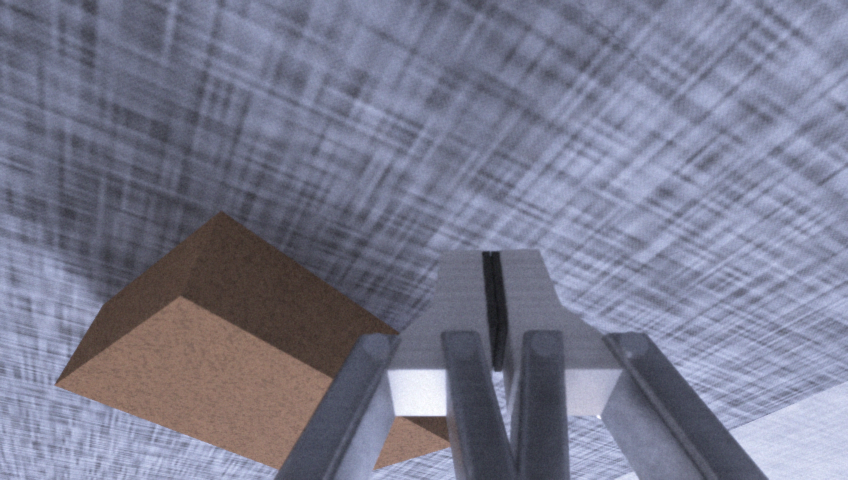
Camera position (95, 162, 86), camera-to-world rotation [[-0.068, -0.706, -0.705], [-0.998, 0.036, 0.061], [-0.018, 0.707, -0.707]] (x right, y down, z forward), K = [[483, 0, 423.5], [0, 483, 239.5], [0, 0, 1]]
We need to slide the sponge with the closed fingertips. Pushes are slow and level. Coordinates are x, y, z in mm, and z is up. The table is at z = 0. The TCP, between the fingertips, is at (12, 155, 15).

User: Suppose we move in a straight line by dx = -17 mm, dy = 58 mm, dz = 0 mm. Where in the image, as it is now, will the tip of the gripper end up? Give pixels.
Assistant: (260, 326)

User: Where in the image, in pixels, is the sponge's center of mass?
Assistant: (281, 376)

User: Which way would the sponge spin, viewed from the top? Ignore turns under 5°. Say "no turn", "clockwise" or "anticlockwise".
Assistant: anticlockwise
